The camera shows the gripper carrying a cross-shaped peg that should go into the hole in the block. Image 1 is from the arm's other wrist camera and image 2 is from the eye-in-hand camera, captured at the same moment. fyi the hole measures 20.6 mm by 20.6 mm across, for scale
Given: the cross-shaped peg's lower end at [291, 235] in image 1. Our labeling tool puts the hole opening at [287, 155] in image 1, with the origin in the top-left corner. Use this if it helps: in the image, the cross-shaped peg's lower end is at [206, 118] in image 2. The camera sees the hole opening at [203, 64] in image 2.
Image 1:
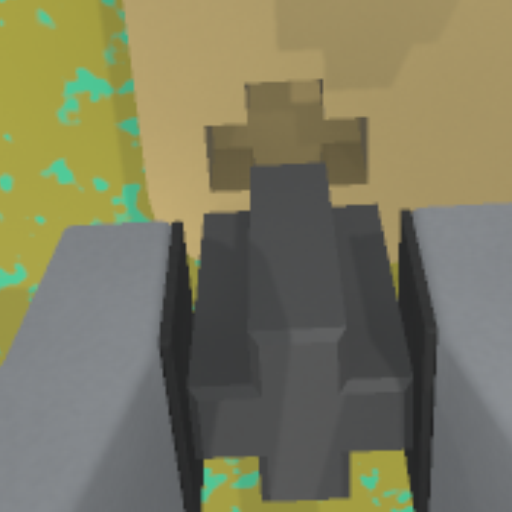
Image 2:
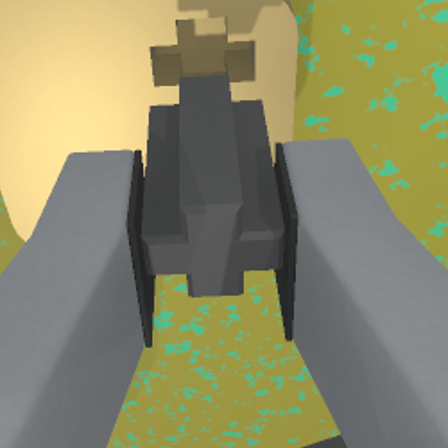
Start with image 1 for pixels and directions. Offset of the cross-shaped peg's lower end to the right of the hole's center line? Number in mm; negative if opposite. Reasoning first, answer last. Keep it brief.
Leading end at [291, 235], hole at [287, 155]
Gap along the axis ≈ 18.0 mm
Pushed straight in, it lands at [287, 159]
Its miss has a component of 0.0 px to the right
Scale that way ≈ 7.82 px/mm
Offset = 0.0 / 7.82 = 0.0 mm
Final answer: 0.0
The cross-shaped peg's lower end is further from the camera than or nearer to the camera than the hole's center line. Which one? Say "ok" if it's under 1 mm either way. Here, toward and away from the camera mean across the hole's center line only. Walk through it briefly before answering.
Image 1: leading end at [291, 235], hole at [287, 155]
Image 2: leading end at [206, 118], hole at [203, 64]
Let g be the gap along the axis, d the offset away from image 1's camera, and s the offset to the right in image 1
s ≈ 0.0 mm
In image 1 it looks 9.0 mm out along the axis: 0.47 g + 0.88 d = 9.0
In image 2 it looks 9.4 mm out along the axis: 0.55 g - 0.83 d = 9.4
Solving: g = 18.0 mm, d = 0.6 mm
Final answer: ok
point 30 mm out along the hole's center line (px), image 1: [295, 294]
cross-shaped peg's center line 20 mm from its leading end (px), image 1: [298, 349]
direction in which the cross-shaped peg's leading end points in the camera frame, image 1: [0.00, -0.46, 0.89]
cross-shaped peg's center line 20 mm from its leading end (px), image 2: [211, 202]
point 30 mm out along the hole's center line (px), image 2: [209, 168]
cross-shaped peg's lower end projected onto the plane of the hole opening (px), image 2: [203, 61]
